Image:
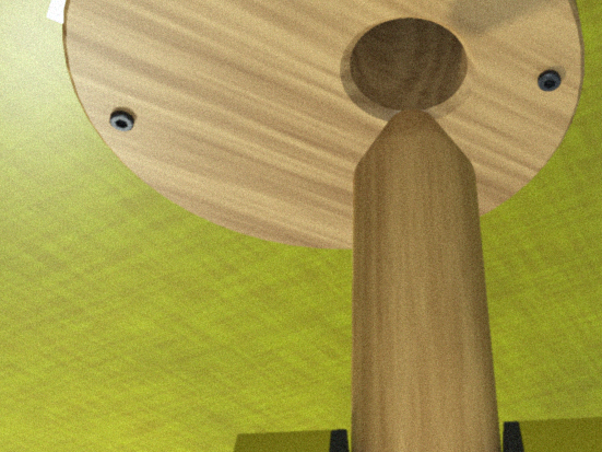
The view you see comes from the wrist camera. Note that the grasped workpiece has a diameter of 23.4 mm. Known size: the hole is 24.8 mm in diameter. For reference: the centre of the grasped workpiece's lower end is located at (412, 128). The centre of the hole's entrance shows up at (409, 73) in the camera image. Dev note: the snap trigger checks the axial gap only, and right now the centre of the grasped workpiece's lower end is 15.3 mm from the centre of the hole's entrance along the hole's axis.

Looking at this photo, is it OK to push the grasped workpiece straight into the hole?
Yes. It's lined up and straight, so slide it straight in.
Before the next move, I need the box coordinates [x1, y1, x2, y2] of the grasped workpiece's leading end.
[387, 109, 437, 146]
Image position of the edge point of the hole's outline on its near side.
(407, 24)
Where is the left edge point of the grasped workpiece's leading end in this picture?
(387, 129)
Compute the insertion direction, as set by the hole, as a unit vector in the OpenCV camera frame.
[-0.06, -0.85, 0.53]
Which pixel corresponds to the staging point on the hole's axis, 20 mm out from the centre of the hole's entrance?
(412, 144)
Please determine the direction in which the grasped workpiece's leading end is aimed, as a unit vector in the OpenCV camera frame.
[-0.06, -0.85, 0.53]
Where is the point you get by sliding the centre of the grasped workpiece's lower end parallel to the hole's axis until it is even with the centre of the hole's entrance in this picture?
(409, 75)
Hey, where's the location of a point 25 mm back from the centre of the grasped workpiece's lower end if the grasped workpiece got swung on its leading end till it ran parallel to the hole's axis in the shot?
(416, 226)
